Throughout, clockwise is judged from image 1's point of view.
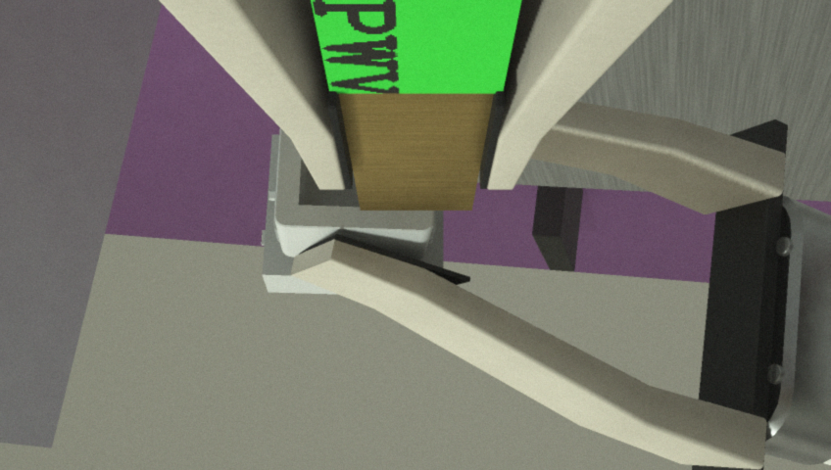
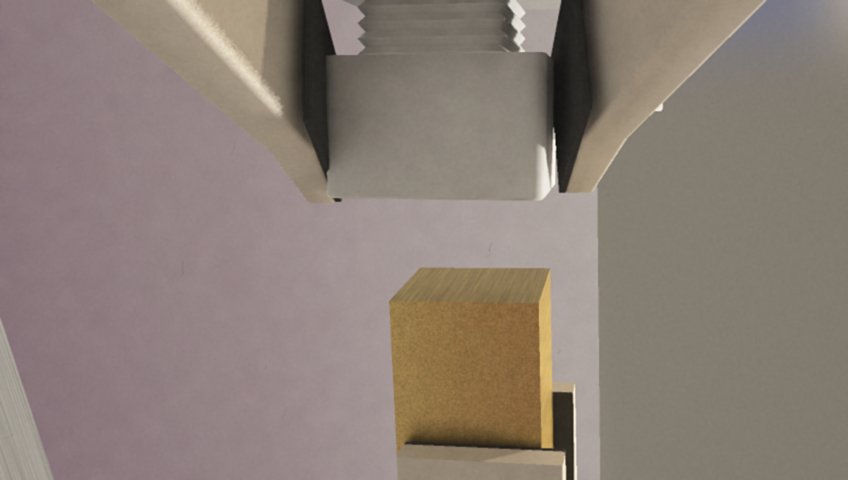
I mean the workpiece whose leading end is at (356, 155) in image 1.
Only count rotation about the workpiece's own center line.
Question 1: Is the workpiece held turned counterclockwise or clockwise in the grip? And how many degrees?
10° counterclockwise
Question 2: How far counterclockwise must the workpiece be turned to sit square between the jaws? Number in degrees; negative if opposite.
-10
